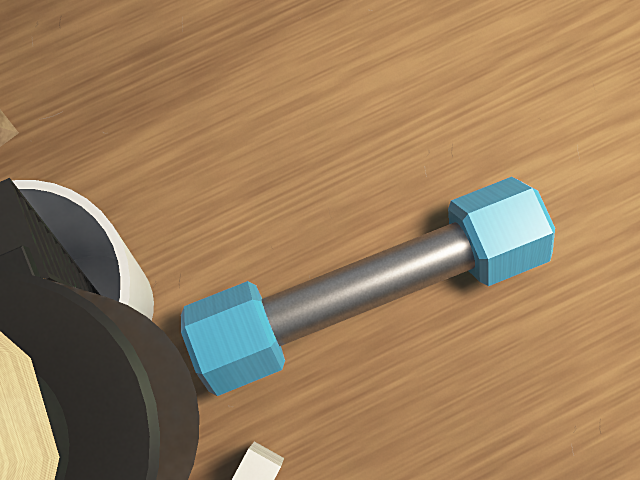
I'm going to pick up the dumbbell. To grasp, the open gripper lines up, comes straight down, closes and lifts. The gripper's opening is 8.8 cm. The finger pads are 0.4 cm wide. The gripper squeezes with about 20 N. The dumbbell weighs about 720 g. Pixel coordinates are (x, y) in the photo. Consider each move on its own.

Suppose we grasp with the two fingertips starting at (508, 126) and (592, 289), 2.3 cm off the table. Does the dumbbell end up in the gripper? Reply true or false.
false

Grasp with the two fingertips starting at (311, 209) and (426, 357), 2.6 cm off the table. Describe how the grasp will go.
It slips out of the fingers as they lift.

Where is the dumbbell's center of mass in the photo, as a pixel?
(368, 283)

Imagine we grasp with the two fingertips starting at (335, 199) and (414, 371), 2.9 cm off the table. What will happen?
It slips out of the fingers as they lift.

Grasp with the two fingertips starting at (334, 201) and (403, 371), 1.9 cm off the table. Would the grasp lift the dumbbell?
Yes.

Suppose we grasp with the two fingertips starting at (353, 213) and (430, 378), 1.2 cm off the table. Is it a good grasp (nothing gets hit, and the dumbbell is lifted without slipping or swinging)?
Yes.

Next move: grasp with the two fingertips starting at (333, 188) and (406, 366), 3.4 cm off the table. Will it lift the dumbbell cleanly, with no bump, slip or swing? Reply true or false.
false

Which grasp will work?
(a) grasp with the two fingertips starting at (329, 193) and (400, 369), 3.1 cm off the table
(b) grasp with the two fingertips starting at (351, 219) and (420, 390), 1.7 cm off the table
(b)

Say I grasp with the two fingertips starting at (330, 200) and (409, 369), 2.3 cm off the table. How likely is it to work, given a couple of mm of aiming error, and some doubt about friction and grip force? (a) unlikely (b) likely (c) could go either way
c
